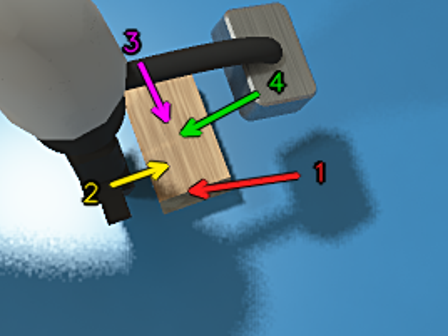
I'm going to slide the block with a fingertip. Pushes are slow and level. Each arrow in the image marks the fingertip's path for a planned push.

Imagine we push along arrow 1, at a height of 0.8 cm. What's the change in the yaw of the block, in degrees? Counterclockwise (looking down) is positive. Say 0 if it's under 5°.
-29
